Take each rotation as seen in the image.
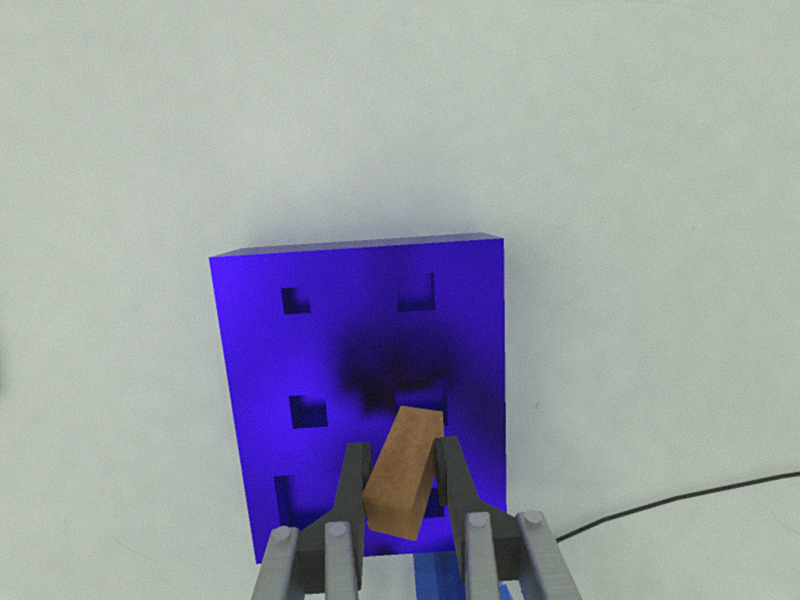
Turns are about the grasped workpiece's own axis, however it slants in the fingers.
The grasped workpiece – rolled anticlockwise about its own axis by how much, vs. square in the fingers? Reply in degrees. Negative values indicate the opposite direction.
+3
